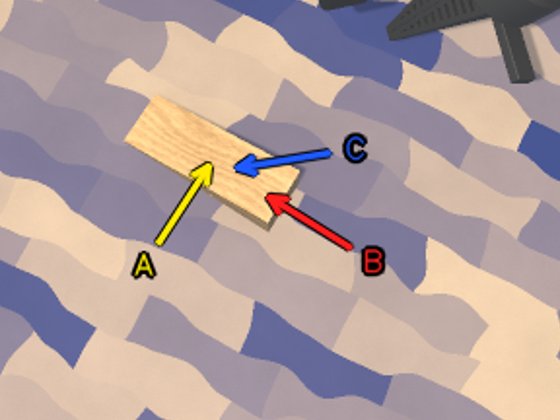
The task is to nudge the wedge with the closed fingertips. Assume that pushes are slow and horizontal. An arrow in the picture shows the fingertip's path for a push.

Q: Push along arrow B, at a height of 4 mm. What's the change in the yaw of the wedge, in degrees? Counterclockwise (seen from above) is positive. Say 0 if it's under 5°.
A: 0
